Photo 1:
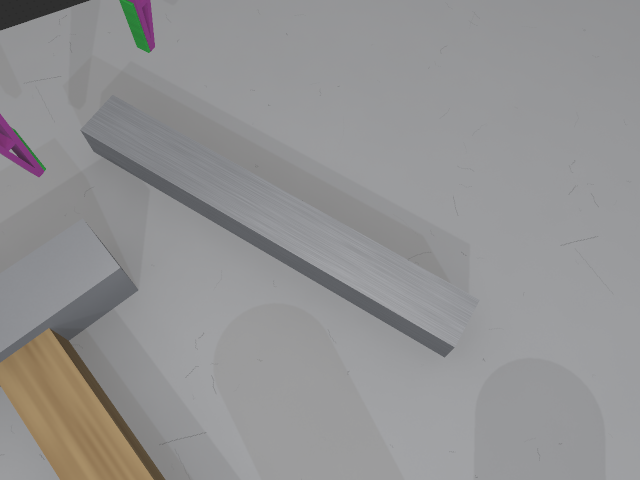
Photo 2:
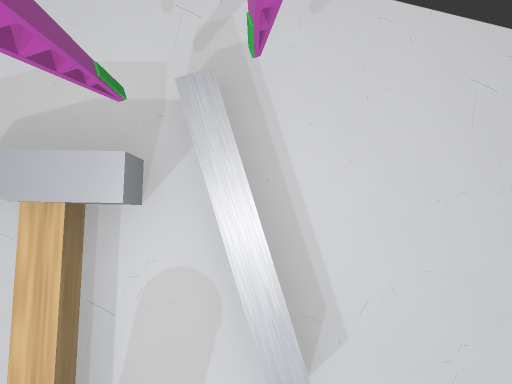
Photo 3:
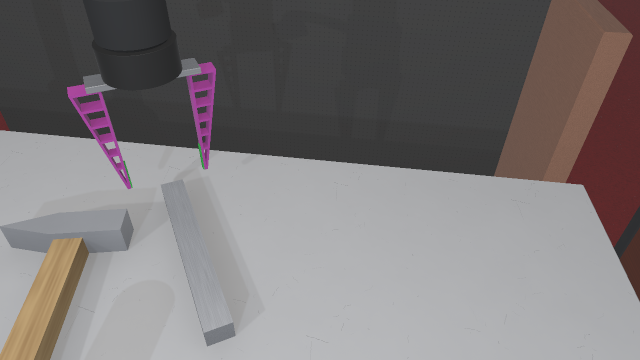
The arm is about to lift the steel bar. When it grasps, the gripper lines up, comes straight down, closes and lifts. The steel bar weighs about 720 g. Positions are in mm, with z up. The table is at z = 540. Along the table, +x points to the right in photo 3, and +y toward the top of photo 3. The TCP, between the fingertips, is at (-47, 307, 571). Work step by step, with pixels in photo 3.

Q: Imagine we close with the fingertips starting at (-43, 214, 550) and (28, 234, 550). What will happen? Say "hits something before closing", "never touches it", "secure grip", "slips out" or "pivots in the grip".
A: Open fingertips: (151, 256) and (230, 241)
Their height above the table: 10 mm
Way in: clear.
The fingers overlap it by 9 mm from their tips.
Width at the pads: 24 mm
Once gripped, the pads press on it about 10° from head-on.
Weight: about 720 g
Center of mass: (193, 250), 1 mm horizontally from the middle of where it's gripped
The pads can hold that.
Answer: secure grip
